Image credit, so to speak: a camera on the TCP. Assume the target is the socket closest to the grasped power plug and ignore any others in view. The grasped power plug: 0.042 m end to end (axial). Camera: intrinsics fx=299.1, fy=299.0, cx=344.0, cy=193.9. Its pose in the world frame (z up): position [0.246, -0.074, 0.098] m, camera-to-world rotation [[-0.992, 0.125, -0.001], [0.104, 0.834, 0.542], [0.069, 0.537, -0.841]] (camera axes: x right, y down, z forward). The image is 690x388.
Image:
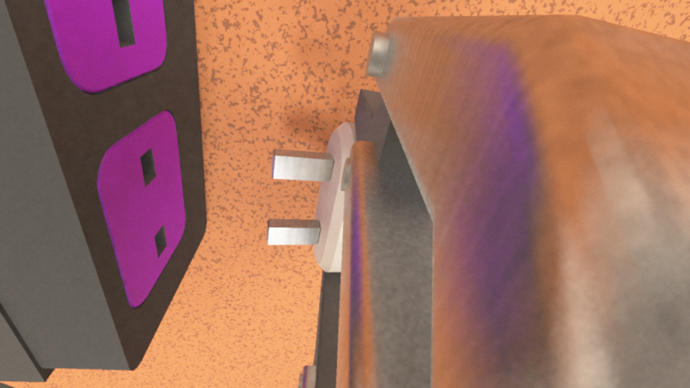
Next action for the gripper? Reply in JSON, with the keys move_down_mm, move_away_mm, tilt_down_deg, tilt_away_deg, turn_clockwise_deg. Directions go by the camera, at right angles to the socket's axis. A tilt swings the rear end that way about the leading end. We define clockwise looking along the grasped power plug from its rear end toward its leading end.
{"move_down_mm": 5.1, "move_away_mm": -2.4, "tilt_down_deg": 5, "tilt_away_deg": -7, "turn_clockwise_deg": 0}

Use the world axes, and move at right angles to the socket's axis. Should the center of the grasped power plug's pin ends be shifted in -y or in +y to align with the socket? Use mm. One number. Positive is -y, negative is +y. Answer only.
-2.6

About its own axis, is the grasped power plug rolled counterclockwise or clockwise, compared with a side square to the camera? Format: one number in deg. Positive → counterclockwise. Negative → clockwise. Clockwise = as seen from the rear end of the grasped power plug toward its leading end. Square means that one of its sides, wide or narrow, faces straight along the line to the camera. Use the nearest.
34

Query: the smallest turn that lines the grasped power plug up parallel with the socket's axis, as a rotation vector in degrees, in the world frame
[3, 8, 0]

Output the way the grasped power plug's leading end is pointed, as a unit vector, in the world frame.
[0.94, -0.29, 0.15]
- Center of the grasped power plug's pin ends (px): [269, 199]
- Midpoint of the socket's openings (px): [155, 207]
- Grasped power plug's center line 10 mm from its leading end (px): [306, 201]
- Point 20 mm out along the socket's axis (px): [240, 216]
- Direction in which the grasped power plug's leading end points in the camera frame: [-0.96, -0.04, -0.29]
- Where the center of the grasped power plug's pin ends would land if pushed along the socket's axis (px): [162, 187]
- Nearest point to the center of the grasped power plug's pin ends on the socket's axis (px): [266, 219]
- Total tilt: 9 degrees
